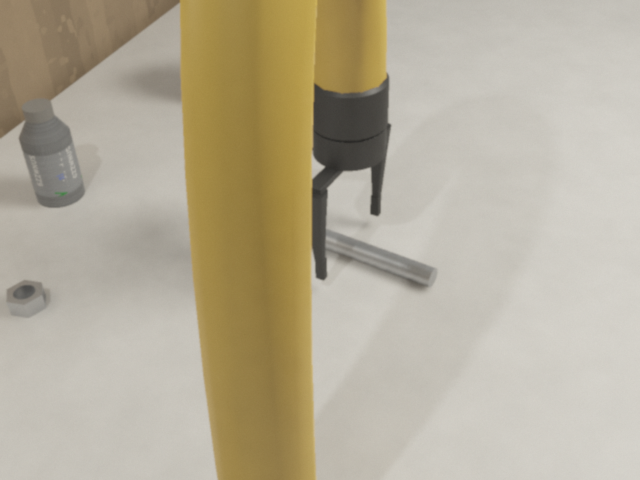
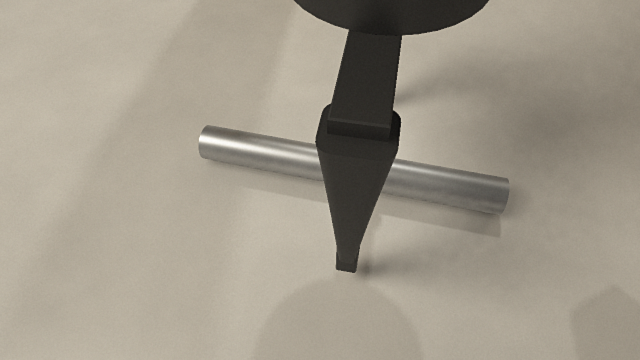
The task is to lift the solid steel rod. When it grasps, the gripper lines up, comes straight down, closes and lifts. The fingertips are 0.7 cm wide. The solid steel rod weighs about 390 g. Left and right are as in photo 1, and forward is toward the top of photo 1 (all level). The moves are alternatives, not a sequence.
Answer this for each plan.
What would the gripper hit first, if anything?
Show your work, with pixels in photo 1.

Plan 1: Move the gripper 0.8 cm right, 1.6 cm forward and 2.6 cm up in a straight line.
Path of the gripper's tip: (349, 244) to (357, 212)
Height above the table: 1.4 cm to 4.0 cm
Nothing is in the way.
Answer: Nothing

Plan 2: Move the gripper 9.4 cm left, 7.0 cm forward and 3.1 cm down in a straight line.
Path of the gripper's tip: (349, 244) to (261, 228)
Height above the table: 1.4 cm to -1.7 cm
After 5.5 cm, a finger hits the table at (273, 268).
Answer: The table
